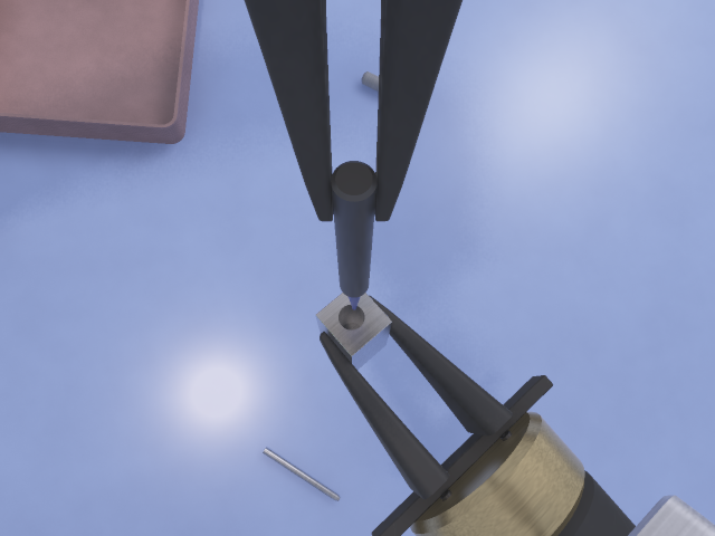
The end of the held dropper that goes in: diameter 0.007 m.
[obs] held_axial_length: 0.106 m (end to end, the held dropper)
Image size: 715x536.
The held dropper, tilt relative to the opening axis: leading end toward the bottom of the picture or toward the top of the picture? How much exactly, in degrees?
0 degrees
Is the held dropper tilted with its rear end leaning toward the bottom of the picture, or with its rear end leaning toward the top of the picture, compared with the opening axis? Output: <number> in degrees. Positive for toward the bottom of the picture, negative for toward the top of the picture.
0
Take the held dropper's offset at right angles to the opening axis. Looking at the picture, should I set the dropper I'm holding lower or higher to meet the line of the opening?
lower
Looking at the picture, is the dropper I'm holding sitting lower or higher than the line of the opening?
higher
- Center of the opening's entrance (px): (351, 317)
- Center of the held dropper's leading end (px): (354, 308)
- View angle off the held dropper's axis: 15 degrees
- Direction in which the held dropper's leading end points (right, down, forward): [0.00, 0.34, 0.94]
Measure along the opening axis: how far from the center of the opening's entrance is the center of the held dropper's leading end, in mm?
Hard to tell when looking along the axis: roughly 0 to 22 mm. A look from the side would settle it.
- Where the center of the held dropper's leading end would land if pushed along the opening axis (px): (354, 312)
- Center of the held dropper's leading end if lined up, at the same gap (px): (351, 313)
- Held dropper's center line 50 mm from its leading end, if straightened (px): (354, 265)
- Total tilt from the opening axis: 0 degrees
